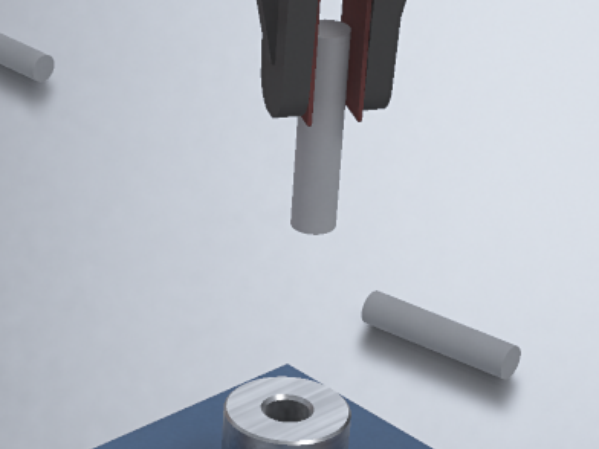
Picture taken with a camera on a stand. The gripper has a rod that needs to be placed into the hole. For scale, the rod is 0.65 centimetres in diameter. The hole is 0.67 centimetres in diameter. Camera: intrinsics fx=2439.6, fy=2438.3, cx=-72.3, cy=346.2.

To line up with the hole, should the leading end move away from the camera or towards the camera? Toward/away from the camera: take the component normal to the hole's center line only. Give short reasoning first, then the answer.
Leading end at (313, 224), hole at (287, 408)
Gap along the axis ≈ 29.2 mm
Pushed straight in, it lands at (300, 397)
Its miss has a component of 11.2 px away from the camera
Scale that way ≈ 3.55 px/mm
Offset = 11.2 / 3.55 = 3.2 mm
So: Towards

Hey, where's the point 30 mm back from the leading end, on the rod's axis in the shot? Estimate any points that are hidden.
(327, 29)

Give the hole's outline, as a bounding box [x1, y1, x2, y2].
[264, 396, 310, 420]

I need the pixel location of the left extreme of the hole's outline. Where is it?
(264, 406)

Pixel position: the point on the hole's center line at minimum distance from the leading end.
(299, 233)
